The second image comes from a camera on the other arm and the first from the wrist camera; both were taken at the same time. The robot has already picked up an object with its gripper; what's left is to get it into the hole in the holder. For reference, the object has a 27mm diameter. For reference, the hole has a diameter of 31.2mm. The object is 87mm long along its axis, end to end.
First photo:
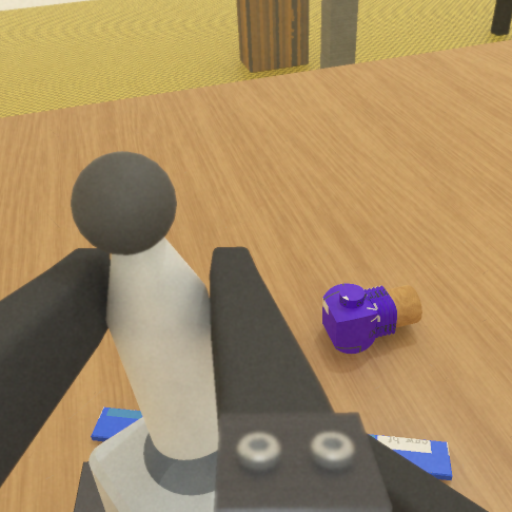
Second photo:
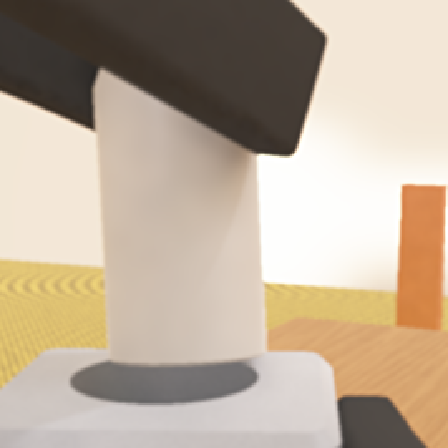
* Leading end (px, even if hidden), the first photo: (195, 422)
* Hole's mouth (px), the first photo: (197, 444)
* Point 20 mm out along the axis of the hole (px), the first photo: (189, 399)
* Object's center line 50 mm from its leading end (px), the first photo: (152, 288)
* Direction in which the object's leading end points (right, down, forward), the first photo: [0.17, 0.85, 0.49]
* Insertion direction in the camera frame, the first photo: [0.05, 0.82, 0.57]
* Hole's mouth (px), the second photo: (165, 376)
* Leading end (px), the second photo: (188, 357)
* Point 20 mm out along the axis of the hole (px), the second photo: (163, 258)
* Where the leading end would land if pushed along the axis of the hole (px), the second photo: (189, 368)
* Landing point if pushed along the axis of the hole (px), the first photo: (196, 426)
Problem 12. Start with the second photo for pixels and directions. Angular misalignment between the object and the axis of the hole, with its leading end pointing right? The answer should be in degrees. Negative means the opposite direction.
2
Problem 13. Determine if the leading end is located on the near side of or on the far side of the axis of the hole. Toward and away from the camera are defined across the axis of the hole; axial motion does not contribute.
Far side
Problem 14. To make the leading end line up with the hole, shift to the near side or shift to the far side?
Near side
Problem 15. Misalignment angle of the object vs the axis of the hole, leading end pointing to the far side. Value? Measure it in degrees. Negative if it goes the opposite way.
-9
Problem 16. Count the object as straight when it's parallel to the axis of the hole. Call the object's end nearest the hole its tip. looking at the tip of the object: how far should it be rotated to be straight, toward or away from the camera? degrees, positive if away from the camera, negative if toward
+9°
